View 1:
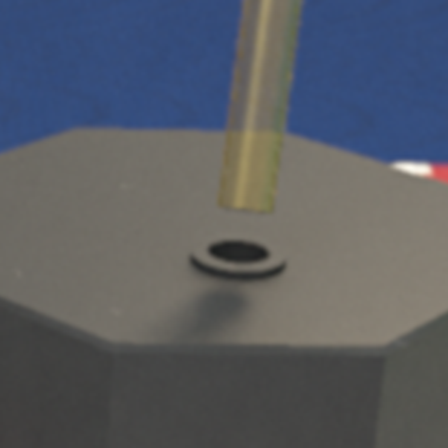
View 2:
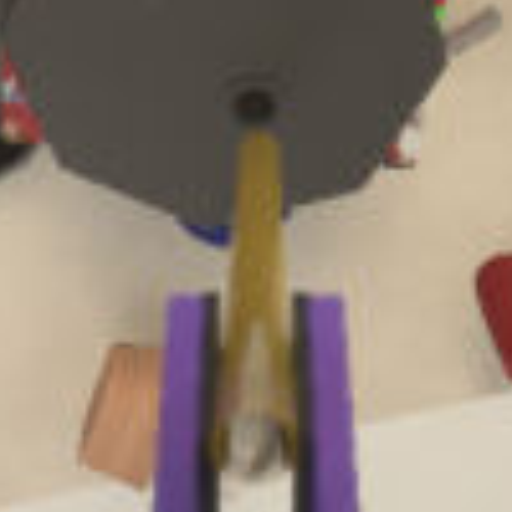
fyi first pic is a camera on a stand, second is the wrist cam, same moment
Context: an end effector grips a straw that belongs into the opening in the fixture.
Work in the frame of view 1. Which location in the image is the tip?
(244, 210)

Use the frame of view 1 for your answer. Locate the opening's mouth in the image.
(238, 251)

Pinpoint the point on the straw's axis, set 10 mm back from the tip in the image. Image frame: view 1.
(256, 122)

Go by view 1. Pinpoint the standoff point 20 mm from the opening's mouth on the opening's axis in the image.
(252, 87)

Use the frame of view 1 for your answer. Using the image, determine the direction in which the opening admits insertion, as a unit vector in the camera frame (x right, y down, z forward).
[-0.05, 0.89, 0.46]

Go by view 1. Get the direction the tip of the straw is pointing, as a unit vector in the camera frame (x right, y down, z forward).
[-0.13, 0.99, 0.07]

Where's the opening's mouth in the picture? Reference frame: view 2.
(254, 107)

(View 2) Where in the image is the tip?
(259, 150)

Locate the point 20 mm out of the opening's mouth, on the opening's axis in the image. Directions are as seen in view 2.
(253, 170)

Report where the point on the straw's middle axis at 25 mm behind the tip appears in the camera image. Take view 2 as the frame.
(258, 174)

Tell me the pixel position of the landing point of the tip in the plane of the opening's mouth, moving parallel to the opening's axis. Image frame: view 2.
(259, 129)

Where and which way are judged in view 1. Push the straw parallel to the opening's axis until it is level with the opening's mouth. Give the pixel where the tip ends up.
(240, 266)

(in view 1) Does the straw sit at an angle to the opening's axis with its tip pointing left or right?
Left

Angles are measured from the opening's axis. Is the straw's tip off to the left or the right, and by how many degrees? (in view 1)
The left, 3.0°

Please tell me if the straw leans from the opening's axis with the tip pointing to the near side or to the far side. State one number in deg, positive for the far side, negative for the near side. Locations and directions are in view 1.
-23.8

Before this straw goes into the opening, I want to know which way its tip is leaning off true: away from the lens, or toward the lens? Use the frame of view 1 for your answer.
Toward the lens

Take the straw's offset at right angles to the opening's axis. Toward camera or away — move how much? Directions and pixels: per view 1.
4.5 mm away from the camera.

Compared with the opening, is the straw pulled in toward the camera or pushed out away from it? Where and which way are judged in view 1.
Pulled in

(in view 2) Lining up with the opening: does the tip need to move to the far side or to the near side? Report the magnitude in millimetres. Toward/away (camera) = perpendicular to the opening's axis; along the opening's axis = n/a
4.4 mm to the near side

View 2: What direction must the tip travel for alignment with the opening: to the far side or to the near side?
Near side
